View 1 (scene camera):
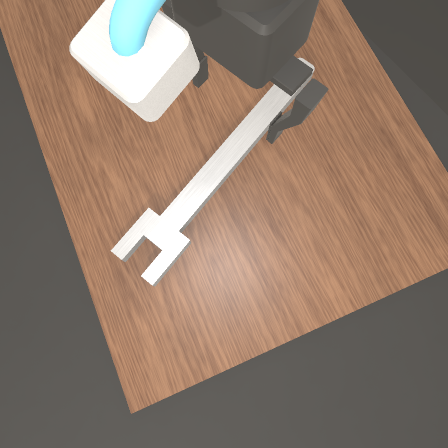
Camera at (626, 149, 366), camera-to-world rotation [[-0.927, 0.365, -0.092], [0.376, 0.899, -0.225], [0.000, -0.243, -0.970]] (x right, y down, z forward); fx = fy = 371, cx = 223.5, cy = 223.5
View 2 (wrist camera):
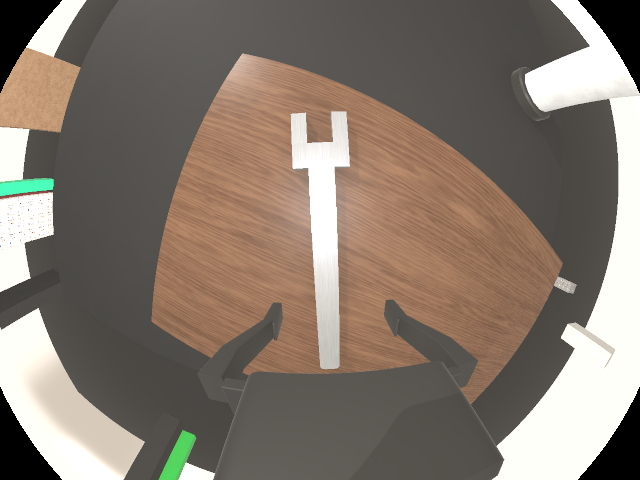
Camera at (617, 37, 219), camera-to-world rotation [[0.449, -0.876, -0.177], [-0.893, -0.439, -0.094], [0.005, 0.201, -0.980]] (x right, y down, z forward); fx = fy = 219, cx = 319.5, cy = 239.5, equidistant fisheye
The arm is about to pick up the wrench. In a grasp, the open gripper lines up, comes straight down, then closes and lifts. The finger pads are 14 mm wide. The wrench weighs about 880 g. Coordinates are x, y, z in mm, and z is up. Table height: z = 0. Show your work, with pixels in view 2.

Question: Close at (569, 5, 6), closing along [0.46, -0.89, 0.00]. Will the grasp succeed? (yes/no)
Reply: Open fingertips: (288, 253) and (363, 252)
Their height above the table: 6 mm
Way in: clear.
The fingers overlap it by 8 mm from their tips.
Width at the pads: 24 mm
Once gripped, the pads press on it head-on.
Weight: about 880 g
Center of mass: (324, 245), 8 mm horizontally from the middle of where it's gripped
The pads can hold that.
Answer: yes
